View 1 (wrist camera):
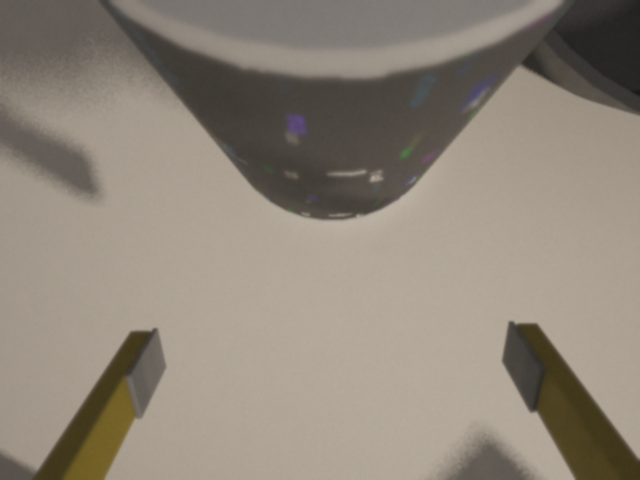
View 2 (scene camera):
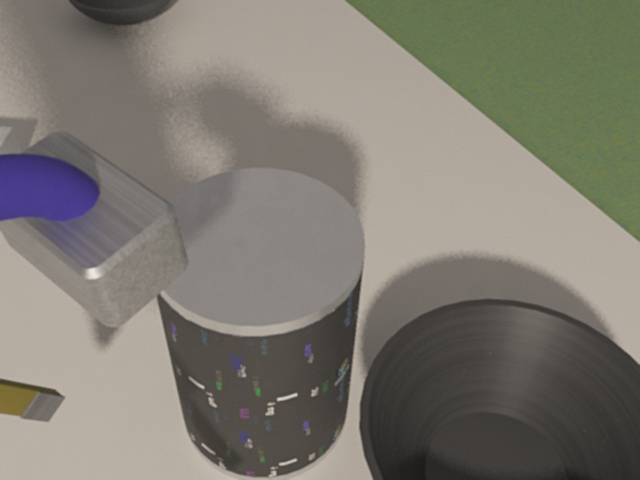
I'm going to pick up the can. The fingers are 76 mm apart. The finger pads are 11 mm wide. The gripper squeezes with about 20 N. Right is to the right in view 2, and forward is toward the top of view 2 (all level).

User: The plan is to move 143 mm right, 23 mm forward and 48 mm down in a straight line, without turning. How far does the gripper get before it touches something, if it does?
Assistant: About 45 mm
